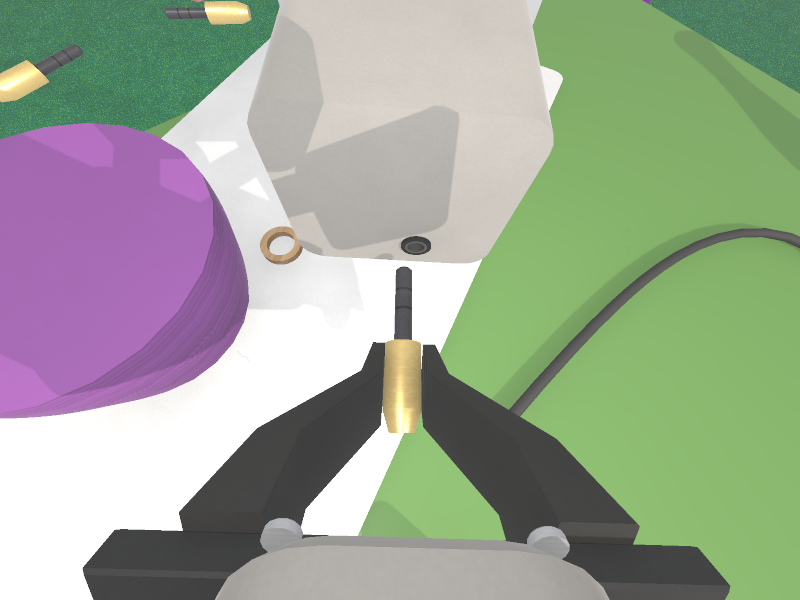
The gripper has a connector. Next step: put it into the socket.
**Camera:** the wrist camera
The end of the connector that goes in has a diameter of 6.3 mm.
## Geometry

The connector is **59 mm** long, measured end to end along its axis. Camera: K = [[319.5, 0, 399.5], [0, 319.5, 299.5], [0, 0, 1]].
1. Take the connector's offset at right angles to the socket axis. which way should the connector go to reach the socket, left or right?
right
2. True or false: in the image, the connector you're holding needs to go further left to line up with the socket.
False
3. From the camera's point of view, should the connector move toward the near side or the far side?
Toward the near side.
